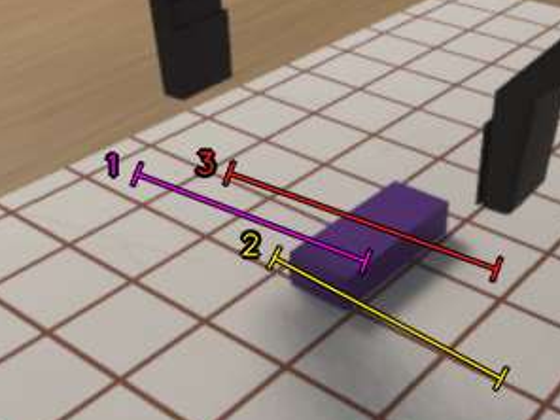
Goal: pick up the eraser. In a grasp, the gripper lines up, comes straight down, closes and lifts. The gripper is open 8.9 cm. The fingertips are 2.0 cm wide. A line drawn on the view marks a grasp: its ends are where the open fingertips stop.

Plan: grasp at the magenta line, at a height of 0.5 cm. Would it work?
No
